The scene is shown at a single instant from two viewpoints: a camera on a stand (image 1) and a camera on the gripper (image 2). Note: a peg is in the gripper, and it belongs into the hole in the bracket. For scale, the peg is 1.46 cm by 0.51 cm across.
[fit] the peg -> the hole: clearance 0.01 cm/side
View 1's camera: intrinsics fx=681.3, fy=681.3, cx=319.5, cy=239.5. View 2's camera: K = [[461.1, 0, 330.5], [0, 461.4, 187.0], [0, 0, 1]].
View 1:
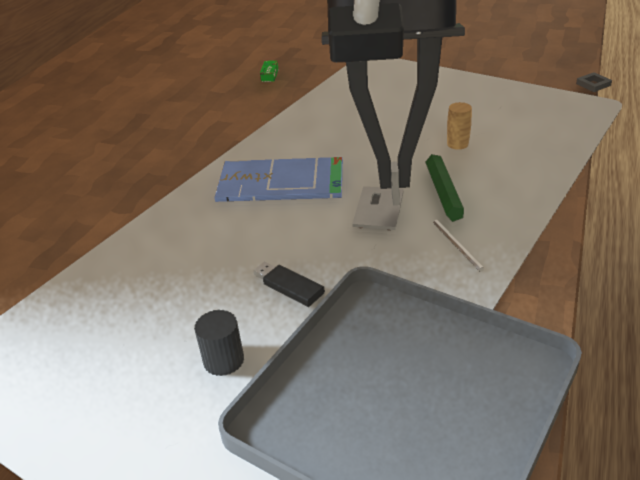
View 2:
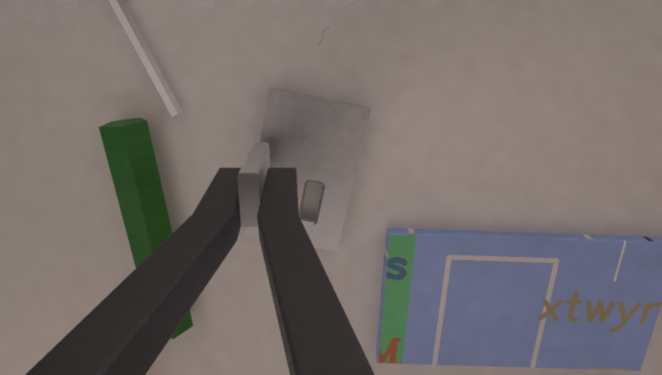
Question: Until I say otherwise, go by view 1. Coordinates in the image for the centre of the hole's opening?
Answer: [375, 198]
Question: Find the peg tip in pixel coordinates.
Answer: [395, 199]
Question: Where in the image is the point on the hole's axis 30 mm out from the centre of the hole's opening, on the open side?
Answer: [374, 166]
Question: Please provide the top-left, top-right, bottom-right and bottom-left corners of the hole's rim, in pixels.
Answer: [373, 193], [380, 193], [377, 204], [370, 203]
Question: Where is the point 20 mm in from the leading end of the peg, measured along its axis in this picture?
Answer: [394, 178]
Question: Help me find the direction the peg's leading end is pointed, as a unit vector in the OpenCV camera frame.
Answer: [0.10, 0.79, 0.61]
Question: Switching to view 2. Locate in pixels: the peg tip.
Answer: [261, 165]
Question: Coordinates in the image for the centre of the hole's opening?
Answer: [311, 203]
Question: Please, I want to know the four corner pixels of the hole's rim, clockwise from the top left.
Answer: [307, 181], [323, 184], [314, 223], [299, 220]
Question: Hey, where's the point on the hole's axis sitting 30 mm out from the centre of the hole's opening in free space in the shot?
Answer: [306, 242]
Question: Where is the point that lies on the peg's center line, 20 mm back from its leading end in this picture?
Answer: [254, 187]
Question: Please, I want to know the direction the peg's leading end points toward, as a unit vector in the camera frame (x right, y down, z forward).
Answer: [-0.04, -0.34, 0.94]
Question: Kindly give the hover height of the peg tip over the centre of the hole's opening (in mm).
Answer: 9
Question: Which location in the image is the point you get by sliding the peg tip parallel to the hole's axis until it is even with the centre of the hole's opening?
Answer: [265, 157]
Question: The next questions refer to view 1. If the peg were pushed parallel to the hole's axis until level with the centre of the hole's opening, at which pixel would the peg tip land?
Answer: [395, 209]
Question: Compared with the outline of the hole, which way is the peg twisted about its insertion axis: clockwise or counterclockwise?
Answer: It's twisted counterclockwise.
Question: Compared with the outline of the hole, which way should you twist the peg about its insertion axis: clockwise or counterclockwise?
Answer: Twist it clockwise.
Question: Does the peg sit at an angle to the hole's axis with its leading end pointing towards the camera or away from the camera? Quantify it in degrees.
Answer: 0 degrees
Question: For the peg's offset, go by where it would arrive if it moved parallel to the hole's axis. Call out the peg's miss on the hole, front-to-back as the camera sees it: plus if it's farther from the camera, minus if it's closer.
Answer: -15 mm
